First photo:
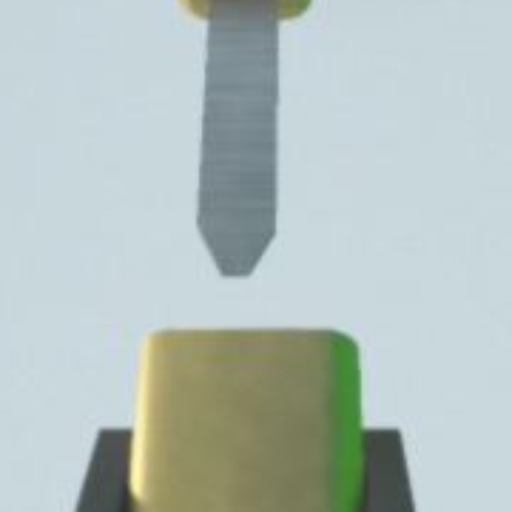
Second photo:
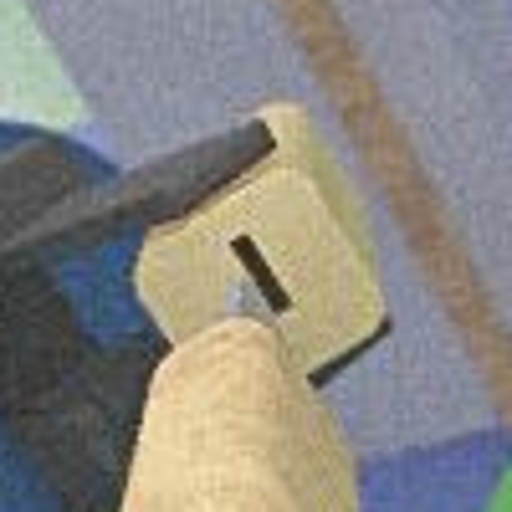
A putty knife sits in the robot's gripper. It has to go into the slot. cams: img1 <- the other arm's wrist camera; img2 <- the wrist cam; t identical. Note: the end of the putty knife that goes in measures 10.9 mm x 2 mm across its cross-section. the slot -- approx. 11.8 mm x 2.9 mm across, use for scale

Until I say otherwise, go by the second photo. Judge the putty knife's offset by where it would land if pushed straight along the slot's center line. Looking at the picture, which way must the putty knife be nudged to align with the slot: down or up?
Down
